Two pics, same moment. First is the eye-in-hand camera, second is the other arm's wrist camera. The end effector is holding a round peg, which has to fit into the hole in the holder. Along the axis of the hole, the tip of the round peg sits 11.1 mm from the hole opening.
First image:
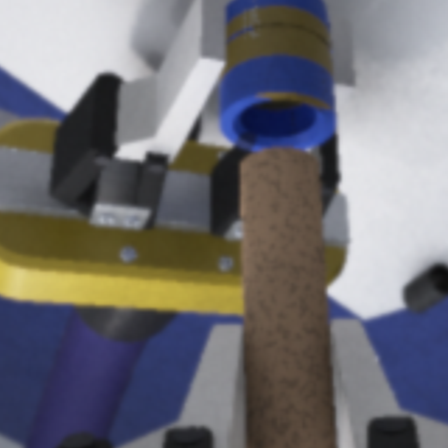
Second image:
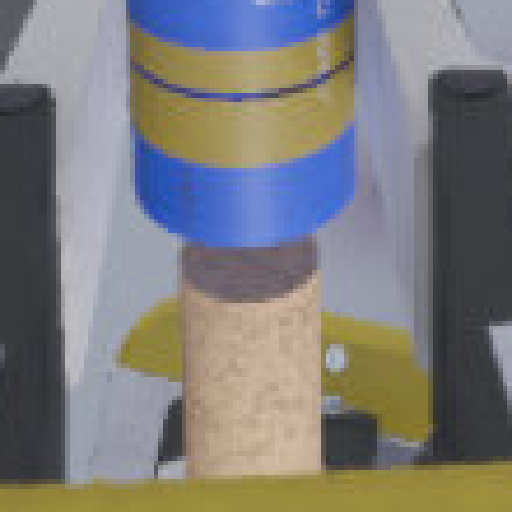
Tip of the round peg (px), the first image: (279, 166)
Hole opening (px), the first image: (278, 125)
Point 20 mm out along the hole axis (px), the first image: (281, 201)
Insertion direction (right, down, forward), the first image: [-0.05, -0.90, 0.44]
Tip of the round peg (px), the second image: (248, 255)
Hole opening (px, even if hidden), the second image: (245, 176)
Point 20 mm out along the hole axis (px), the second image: (249, 318)
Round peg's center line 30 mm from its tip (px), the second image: (253, 460)
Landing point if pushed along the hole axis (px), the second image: (247, 175)
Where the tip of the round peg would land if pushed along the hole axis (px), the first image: (278, 124)
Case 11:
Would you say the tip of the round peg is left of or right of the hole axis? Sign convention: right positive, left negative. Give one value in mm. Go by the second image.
+0.2
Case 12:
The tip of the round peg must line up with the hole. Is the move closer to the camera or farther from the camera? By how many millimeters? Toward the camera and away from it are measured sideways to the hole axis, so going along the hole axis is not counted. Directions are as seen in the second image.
0.0 mm
